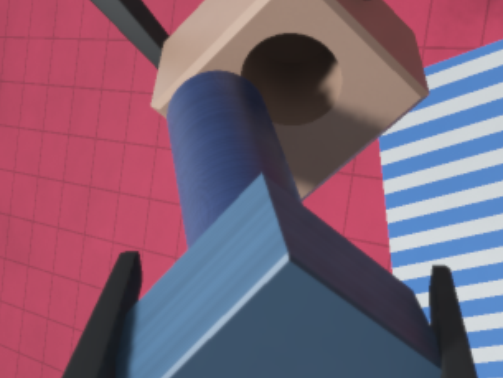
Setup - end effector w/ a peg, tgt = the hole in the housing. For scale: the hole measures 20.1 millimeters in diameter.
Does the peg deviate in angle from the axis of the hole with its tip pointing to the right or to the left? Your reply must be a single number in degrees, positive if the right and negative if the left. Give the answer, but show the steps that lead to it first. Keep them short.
Tip at (216, 114)
50 mm back along its center line: (252, 247)
If it were straight, that would be at (199, 275)
The difference has a component of 51.5 px to the right
At about 6.49 px/mm, that's 51.5 / 6.49 = 7.9 mm
Its back end leans asin(7.9 / 50) = 9° that way, so its tip points to the left
So: -9
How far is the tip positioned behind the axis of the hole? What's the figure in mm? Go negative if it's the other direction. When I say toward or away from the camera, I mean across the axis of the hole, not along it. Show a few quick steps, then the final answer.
Tip at (216, 114), hole at (291, 81)
Gap along the axis ≈ 3.9 mm
Pushed straight in, it lands at (217, 104)
Its miss has a component of 28.7 px away from the viewer
Scale that way ≈ 4.54 px/mm
Offset = 28.7 / 4.54 = 6.3 mm
So: +6.3
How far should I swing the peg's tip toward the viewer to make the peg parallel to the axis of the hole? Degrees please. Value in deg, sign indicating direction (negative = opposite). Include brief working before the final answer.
If it were straight, the peg would be seen about 30° from end-on
It's seen about 24° from end-on
Its back end leans 30 - 24 = 6° toward the viewer, so its tip points away from the viewer
So: +6
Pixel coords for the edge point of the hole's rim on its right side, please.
(341, 84)
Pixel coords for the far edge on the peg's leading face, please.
(216, 150)
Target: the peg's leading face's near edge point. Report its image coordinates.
(216, 76)
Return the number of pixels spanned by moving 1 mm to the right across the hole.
5.1
